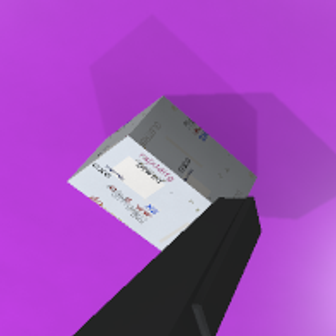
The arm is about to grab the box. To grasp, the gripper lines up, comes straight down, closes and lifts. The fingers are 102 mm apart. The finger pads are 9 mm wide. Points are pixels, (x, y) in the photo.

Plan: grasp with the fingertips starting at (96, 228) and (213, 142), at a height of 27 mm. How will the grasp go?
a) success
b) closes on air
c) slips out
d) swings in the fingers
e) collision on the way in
a
